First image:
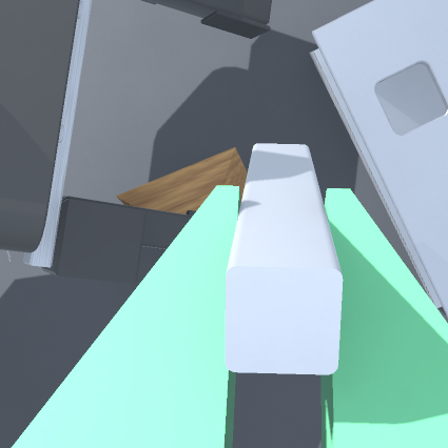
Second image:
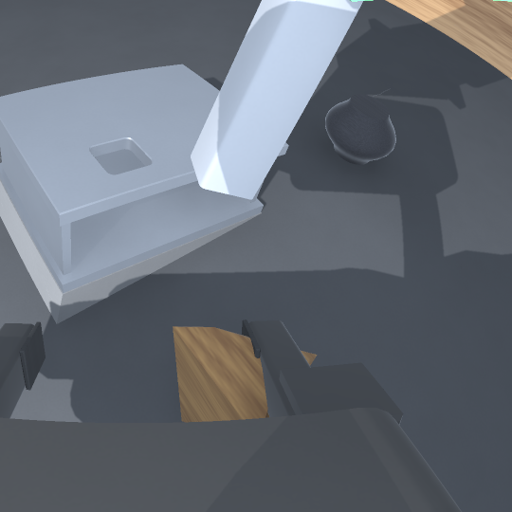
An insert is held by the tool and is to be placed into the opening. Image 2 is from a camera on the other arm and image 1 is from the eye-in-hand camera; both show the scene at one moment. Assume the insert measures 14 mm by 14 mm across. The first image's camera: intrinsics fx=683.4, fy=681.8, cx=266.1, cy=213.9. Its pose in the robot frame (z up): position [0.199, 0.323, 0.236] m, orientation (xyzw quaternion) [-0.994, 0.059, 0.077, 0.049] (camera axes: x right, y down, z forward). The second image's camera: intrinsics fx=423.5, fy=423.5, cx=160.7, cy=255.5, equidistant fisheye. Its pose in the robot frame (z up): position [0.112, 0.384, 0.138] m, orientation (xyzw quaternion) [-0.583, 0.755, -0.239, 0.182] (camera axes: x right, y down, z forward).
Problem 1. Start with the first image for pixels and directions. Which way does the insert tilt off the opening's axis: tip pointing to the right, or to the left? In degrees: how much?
Left, 4°

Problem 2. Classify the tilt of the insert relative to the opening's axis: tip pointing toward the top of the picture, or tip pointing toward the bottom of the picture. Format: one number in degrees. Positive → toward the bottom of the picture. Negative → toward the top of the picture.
-11

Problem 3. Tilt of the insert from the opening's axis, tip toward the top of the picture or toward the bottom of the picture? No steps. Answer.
Up

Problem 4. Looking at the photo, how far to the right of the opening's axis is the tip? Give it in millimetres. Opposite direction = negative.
-34.8

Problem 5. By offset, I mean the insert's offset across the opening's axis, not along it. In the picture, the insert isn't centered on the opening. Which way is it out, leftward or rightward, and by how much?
Leftward, 34.8 mm

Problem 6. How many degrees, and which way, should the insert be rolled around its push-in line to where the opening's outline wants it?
28° counterclockwise.

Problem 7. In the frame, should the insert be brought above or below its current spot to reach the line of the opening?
Above

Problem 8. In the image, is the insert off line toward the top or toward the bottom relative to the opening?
Toward the bottom
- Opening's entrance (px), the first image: (411, 98)
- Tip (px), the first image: (280, 171)
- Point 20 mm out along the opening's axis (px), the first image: (422, 89)
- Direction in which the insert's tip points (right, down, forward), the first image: [0.02, -0.26, 0.97]
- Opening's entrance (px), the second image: (120, 154)
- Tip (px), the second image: (221, 176)
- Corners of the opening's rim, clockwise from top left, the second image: (87, 147), (129, 136), (155, 162), (110, 175)
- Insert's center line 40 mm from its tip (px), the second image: (298, 25)
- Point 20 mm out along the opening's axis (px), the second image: (127, 101)
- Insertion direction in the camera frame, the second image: [-0.15, 0.64, 0.75]
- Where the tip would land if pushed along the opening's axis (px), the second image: (202, 234)
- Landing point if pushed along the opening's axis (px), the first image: (285, 171)

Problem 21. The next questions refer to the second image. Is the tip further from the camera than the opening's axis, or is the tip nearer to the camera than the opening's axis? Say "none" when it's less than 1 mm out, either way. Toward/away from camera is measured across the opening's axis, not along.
Nearer

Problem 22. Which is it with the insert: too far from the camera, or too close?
Too close to the camera, 28.6 mm.

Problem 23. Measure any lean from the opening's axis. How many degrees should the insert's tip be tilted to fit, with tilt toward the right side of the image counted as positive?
10°

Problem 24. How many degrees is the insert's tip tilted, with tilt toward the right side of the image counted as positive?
-10°
